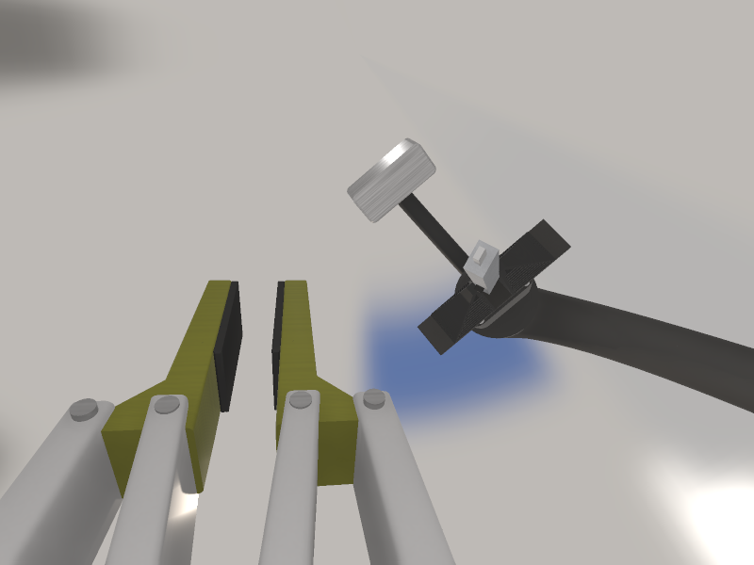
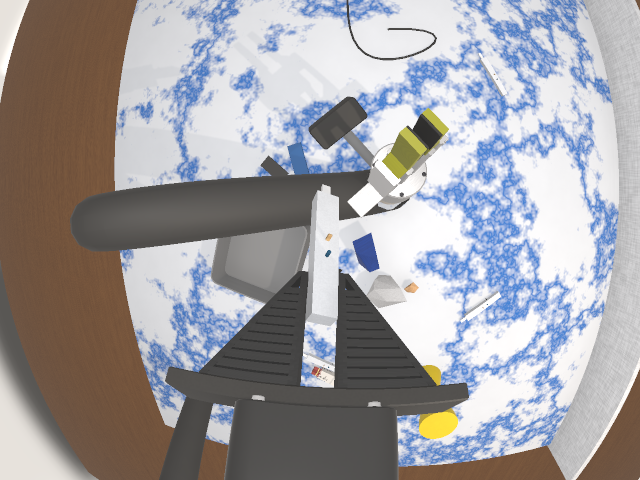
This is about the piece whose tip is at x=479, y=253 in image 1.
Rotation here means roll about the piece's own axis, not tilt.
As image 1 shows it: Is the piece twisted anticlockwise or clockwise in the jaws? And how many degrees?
20° anticlockwise
